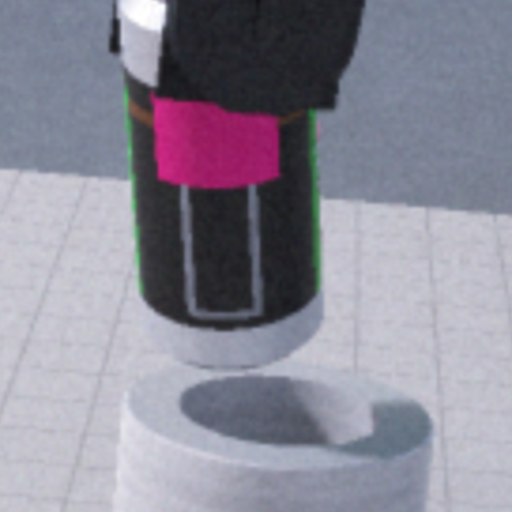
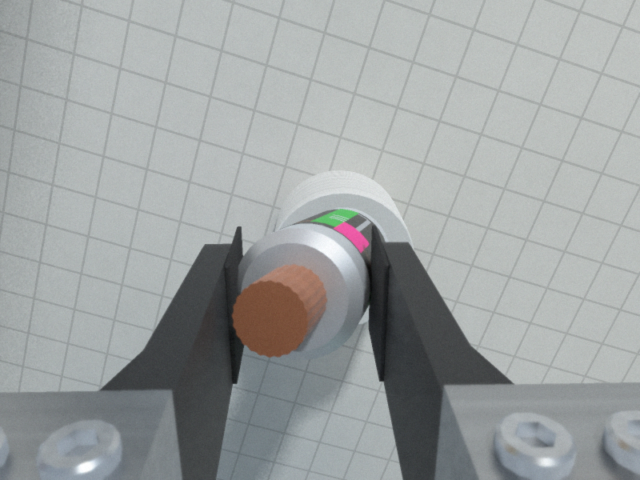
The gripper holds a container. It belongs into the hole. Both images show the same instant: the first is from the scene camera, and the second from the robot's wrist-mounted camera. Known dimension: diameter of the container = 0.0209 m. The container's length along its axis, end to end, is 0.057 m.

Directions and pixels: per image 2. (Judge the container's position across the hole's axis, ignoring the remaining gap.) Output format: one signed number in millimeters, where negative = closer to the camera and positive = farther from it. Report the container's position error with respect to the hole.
-6.2
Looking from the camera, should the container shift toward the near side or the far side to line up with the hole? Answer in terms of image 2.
Far side
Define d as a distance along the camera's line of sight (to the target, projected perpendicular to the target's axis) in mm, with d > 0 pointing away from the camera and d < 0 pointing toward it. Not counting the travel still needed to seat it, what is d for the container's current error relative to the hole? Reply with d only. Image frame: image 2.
-6.2
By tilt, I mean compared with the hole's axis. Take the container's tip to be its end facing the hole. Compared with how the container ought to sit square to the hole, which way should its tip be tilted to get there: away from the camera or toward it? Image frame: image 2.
Toward it
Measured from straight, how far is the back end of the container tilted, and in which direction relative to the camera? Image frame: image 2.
12°, toward the camera
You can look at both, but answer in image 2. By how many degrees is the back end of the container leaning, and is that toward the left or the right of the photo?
11°, toward the left.
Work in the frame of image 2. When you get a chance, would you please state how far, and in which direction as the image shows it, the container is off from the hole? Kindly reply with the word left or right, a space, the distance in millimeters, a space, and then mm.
right 1.1 mm
